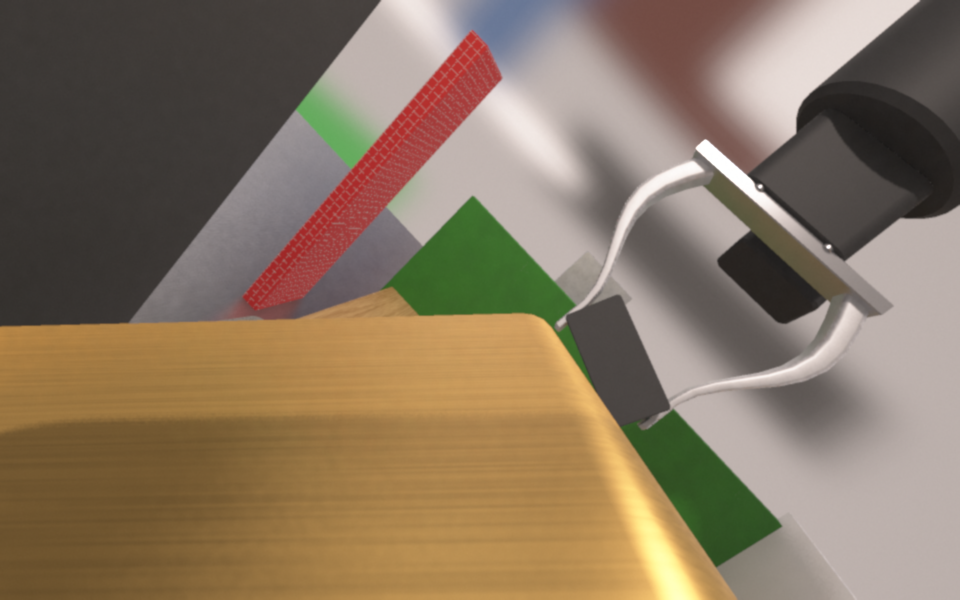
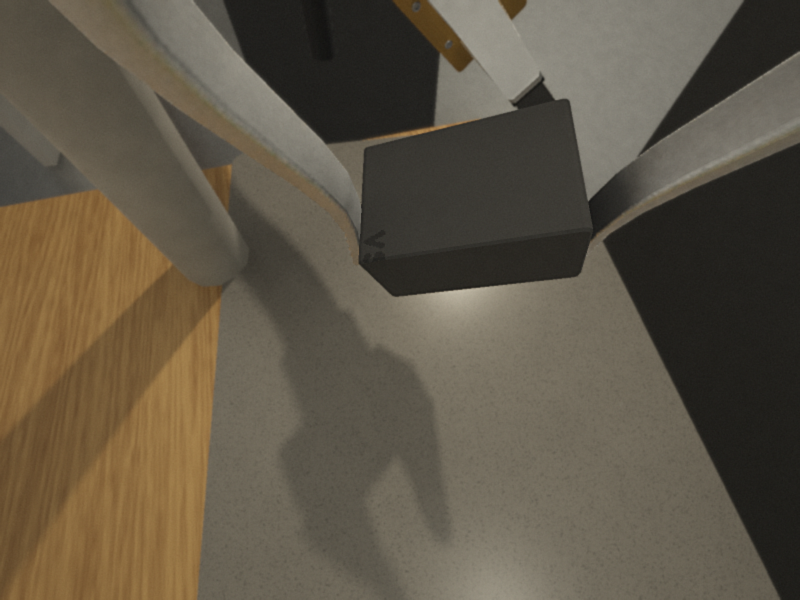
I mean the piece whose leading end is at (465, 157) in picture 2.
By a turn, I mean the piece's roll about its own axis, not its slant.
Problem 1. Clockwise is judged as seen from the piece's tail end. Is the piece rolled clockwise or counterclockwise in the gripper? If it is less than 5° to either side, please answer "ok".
Counterclockwise
